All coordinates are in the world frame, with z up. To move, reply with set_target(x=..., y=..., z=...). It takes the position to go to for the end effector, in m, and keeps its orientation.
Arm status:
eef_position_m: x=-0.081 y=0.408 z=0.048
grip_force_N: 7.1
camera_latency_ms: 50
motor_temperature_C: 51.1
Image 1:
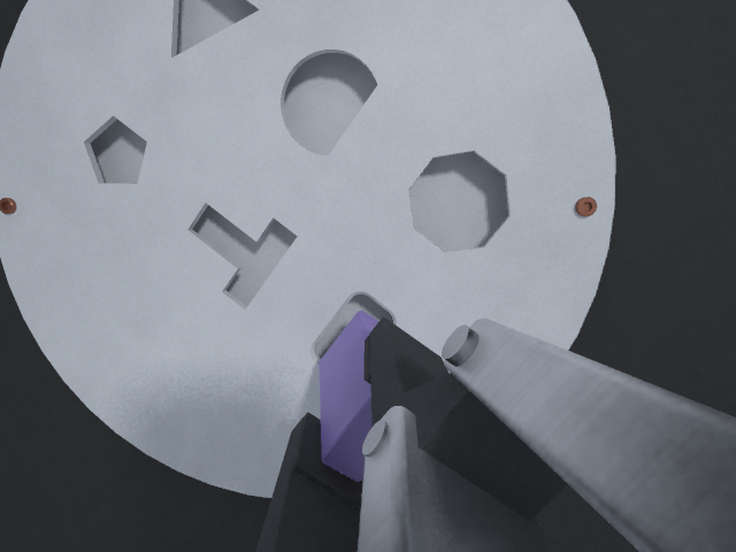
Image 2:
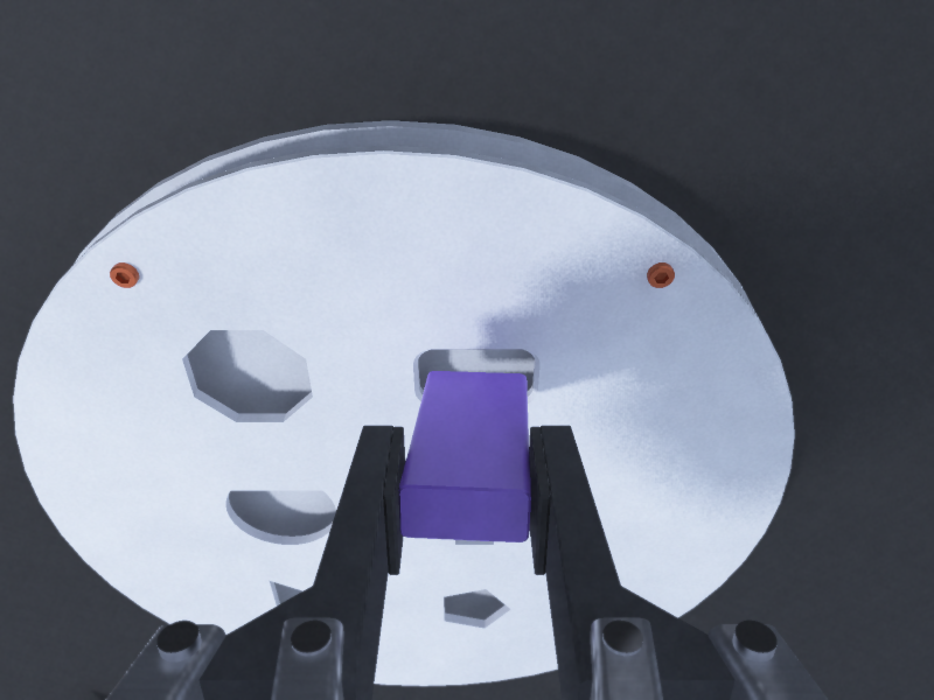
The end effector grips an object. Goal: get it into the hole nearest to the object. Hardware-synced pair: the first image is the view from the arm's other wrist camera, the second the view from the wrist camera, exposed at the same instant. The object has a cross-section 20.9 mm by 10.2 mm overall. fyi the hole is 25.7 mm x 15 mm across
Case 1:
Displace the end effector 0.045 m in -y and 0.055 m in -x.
set_target(x=-0.136, y=0.363, z=0.048)
